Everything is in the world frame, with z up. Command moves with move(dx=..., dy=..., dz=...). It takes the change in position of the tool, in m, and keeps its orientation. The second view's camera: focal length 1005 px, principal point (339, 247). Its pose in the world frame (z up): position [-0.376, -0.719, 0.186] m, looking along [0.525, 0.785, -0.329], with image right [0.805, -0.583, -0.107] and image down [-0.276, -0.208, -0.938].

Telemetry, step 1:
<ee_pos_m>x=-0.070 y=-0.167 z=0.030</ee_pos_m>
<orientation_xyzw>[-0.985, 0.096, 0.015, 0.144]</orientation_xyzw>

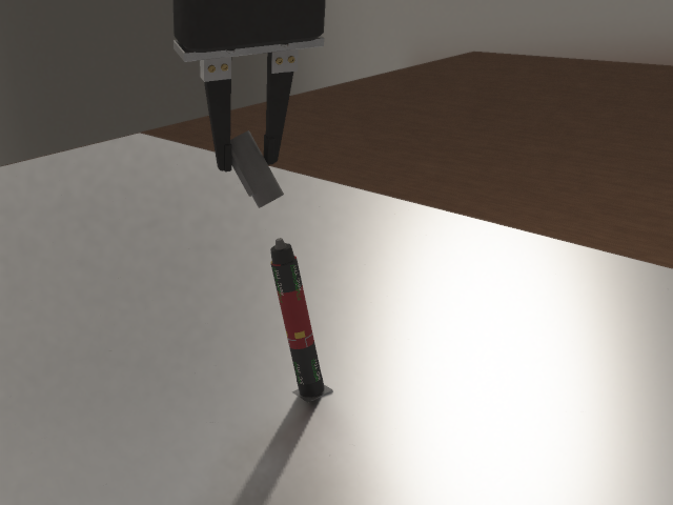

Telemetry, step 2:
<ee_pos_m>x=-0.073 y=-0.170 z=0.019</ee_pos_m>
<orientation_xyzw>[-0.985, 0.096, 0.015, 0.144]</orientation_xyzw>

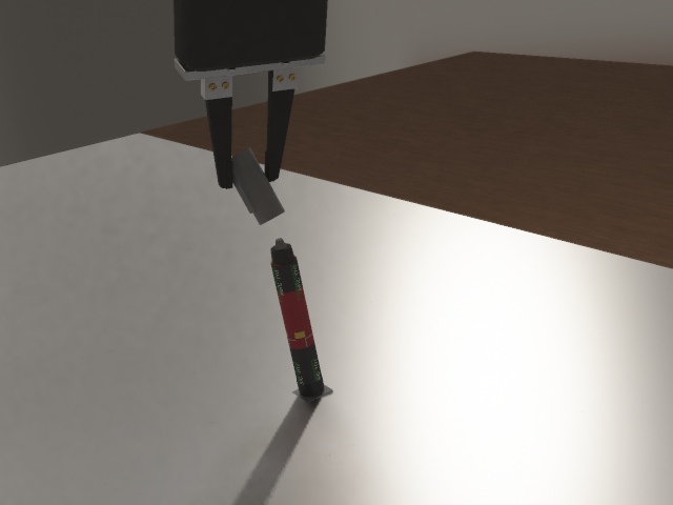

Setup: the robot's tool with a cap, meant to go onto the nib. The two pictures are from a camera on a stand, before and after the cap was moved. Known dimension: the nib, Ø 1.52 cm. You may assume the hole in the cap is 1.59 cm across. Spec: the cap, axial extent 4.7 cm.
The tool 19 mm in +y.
move(dx=0.000, dy=0.019, dz=0.000)
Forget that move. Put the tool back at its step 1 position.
move(dx=0.003, dy=0.003, dz=0.011)
